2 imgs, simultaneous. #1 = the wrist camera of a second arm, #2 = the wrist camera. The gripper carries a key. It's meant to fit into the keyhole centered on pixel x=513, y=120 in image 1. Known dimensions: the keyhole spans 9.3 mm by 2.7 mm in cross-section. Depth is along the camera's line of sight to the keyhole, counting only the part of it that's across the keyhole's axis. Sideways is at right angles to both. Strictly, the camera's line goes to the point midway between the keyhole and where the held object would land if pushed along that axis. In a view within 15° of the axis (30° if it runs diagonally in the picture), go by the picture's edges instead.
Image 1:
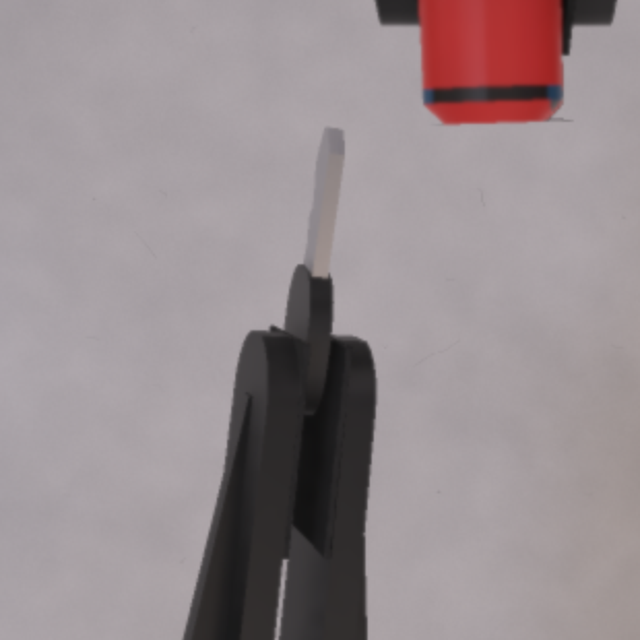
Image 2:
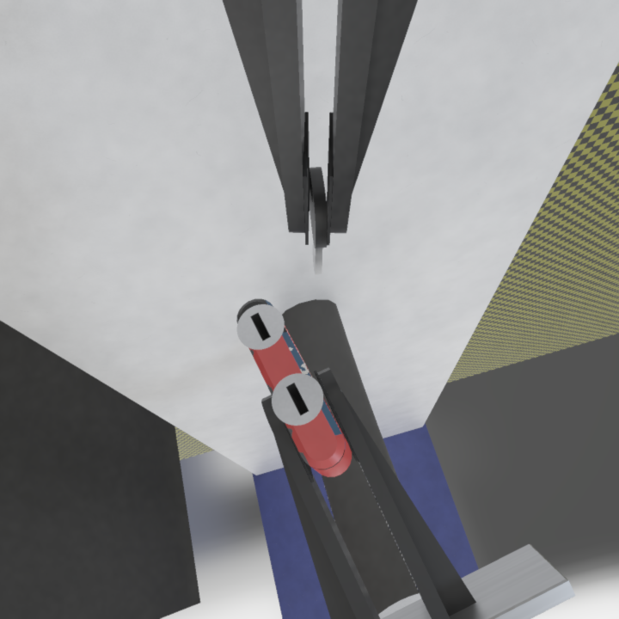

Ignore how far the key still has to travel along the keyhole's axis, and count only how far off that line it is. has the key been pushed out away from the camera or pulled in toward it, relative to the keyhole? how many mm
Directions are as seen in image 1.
pushed out away from the camera, 11.0 mm
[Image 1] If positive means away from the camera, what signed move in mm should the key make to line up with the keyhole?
-11.0 mm
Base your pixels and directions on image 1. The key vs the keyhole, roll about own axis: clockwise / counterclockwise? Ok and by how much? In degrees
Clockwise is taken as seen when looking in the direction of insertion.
21° clockwise
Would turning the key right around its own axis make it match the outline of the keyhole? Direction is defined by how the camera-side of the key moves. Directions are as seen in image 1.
No
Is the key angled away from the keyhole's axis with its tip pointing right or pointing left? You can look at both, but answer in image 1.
Right
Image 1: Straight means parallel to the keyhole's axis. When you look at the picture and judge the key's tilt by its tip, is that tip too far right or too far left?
The tip is too far right.
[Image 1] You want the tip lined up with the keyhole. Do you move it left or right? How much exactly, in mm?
22.5 mm right
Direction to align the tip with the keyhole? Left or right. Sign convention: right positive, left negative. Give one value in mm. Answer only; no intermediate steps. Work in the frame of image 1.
22.5
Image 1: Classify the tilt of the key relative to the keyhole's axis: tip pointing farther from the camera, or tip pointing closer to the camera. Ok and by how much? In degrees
1° closer
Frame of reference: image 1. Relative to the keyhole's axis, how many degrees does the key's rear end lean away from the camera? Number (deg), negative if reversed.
1
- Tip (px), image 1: [334, 128]
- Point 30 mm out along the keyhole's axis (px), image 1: [520, 362]
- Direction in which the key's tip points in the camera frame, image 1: [0.15, -0.98, -0.13]
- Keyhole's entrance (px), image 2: [260, 326]
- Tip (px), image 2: [317, 268]
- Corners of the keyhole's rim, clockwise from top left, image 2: [250, 316], [258, 312], [270, 336], [262, 341]
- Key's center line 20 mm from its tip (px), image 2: [317, 227]
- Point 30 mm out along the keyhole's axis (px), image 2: [228, 280]
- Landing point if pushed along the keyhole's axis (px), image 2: [317, 268]
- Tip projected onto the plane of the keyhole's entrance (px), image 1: [334, 125]
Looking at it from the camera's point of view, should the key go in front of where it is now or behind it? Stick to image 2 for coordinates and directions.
front
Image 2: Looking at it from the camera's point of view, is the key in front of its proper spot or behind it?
behind
